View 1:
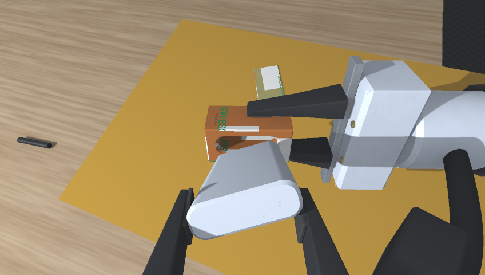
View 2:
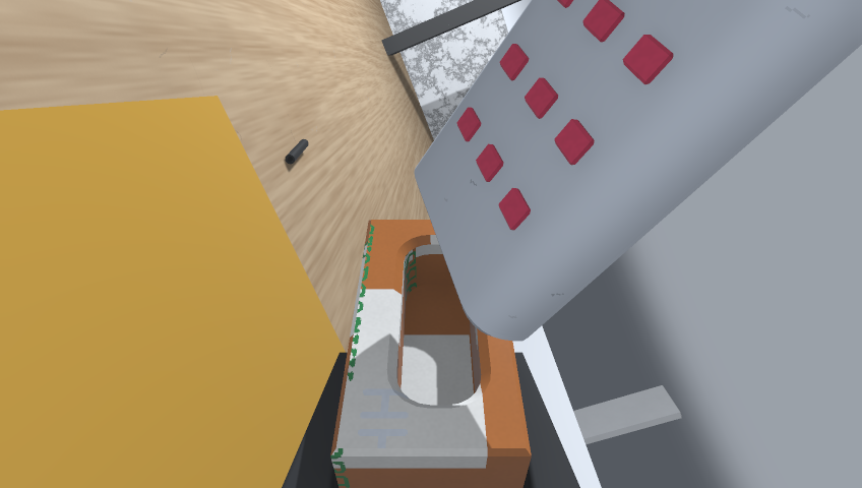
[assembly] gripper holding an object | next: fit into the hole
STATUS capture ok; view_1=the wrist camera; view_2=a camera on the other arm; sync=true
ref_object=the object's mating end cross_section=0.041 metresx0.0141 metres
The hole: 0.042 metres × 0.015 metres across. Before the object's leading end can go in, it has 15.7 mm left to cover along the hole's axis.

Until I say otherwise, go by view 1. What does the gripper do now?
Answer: Tilt the object's back end 32° away from the camera, pivoting on its tip. Roll it 17° clockwise, as seen from its back end. Move the object 0.0044 m away from the camera. Then guide it straight in.
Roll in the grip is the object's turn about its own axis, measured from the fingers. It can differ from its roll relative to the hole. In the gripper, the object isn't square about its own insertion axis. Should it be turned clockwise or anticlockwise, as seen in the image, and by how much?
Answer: clockwise, 16°
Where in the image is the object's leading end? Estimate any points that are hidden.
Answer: (247, 157)
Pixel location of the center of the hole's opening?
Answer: (247, 145)
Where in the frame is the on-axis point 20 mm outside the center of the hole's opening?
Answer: (247, 166)
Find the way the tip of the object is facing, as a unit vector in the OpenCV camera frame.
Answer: [0.04, -0.15, 0.99]
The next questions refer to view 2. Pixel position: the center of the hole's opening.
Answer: (438, 306)
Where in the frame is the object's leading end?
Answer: (463, 246)
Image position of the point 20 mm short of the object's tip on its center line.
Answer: (535, 162)
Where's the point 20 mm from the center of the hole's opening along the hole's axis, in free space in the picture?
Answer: (439, 226)
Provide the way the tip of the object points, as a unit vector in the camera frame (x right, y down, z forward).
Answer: [-0.53, 0.66, 0.53]
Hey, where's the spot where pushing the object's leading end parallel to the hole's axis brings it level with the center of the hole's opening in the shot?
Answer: (460, 306)
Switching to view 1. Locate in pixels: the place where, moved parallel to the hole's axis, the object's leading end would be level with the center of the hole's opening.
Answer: (248, 141)
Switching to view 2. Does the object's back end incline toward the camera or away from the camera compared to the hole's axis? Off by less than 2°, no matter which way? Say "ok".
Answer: away
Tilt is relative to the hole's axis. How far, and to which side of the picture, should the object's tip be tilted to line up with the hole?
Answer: 32° to the right
